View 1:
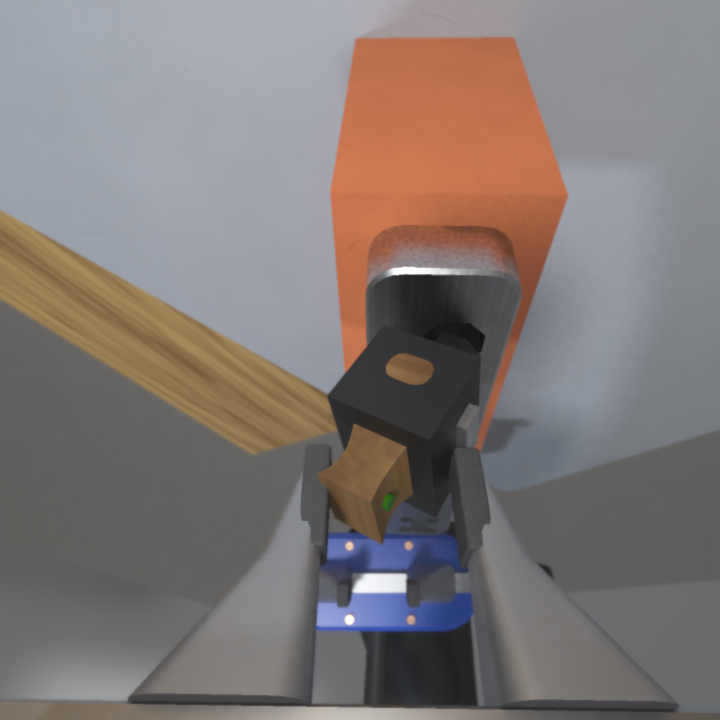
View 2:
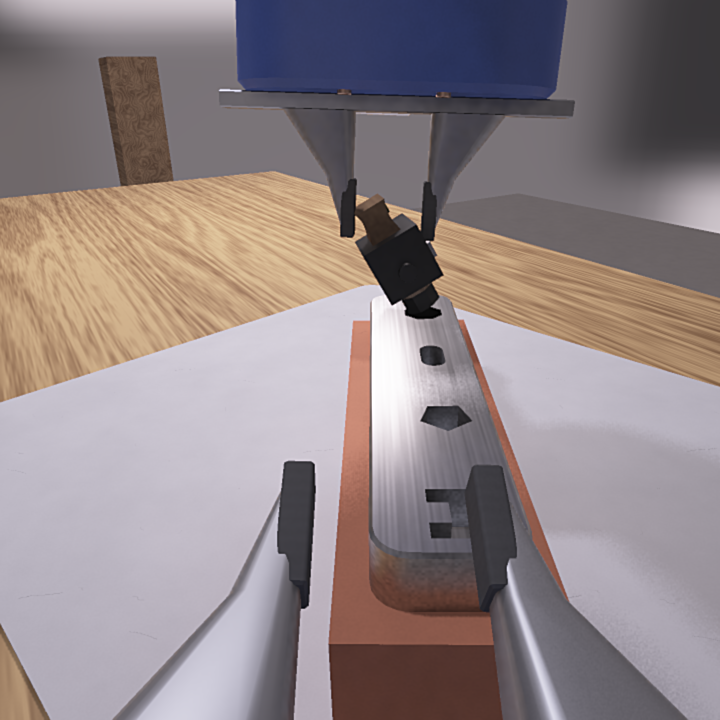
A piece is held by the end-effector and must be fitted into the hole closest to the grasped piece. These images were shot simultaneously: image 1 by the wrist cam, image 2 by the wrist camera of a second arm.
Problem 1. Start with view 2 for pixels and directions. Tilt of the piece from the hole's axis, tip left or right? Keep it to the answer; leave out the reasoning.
Right
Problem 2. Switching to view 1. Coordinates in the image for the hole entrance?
(453, 343)
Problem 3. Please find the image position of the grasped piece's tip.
(454, 354)
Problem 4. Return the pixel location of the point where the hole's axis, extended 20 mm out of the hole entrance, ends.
(457, 408)
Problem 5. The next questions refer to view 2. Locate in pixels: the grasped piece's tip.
(423, 304)
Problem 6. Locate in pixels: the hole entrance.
(423, 312)
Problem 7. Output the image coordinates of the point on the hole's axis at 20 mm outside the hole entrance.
(424, 266)
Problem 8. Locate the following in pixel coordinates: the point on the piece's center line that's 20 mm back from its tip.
(400, 264)
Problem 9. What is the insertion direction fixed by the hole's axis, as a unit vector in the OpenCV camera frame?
[0.02, 0.91, 0.42]
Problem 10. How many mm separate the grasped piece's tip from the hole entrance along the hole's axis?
3.7 mm
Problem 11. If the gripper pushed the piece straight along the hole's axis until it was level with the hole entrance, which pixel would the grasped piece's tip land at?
(423, 312)
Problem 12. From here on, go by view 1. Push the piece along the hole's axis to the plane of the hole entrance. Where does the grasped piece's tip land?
(453, 343)
